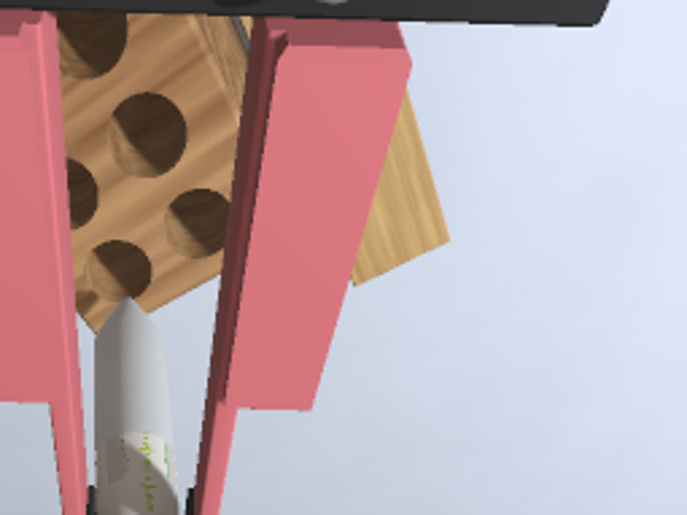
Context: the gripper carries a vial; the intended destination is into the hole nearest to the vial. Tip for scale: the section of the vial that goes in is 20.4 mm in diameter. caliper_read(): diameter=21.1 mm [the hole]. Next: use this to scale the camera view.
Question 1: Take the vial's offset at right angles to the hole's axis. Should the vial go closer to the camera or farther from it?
Closer
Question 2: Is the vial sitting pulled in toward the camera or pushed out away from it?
Pushed out away from the camera, 2.3 mm.
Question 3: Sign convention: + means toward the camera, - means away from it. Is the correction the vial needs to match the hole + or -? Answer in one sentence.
The correction is +.
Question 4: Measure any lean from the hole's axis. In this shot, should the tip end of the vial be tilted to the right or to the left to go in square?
It should be tilted to the right.
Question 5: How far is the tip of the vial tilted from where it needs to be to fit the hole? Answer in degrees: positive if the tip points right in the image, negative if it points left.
-2°
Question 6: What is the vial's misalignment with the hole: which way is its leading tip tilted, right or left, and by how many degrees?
Left, 2 degrees
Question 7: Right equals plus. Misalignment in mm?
3.0 mm
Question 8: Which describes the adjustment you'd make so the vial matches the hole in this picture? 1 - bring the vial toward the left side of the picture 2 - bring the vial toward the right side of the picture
1
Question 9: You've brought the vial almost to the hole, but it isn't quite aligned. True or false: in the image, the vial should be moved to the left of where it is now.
True
